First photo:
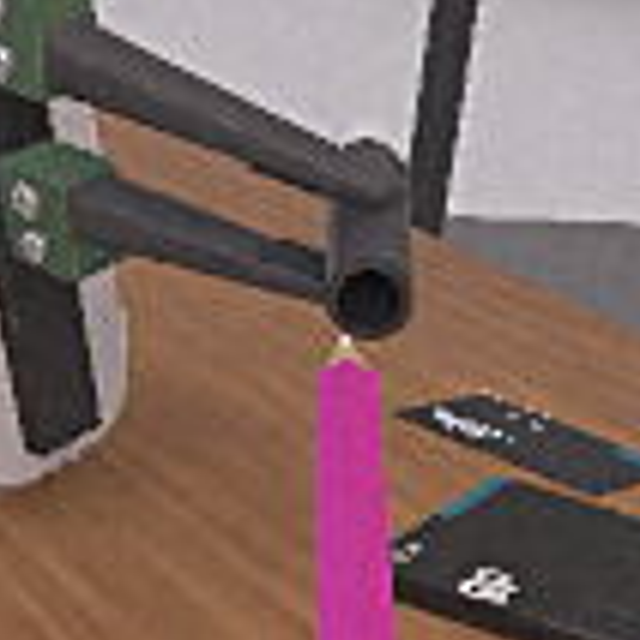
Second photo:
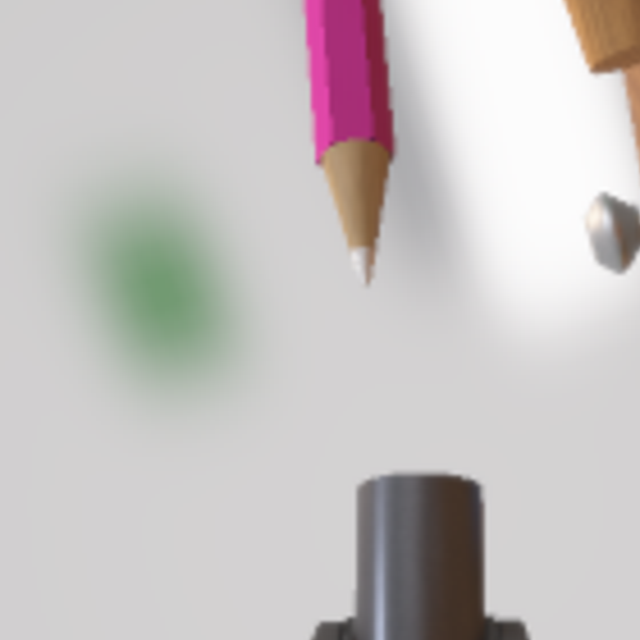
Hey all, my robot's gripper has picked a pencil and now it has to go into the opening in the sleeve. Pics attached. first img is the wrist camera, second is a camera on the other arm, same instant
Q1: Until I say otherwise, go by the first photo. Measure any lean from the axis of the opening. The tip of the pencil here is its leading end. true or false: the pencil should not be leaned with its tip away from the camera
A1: true
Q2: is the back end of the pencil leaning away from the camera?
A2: no
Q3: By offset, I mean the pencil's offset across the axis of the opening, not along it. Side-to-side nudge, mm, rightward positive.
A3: 3.3 mm
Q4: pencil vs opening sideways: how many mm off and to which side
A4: 3.3 mm, left
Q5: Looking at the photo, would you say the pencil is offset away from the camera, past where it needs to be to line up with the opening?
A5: No
